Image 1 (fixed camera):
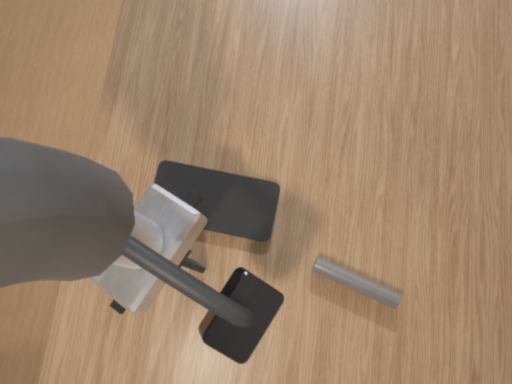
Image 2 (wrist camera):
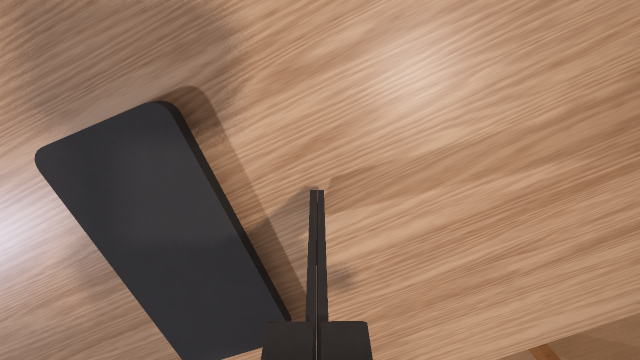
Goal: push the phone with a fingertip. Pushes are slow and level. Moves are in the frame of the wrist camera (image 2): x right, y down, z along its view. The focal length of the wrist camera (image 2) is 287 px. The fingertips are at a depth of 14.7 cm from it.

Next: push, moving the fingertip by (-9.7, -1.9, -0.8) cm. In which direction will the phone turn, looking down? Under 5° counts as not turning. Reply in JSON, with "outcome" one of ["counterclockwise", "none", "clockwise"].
{"outcome": "counterclockwise"}

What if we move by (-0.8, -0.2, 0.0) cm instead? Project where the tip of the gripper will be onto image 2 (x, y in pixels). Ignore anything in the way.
(301, 201)
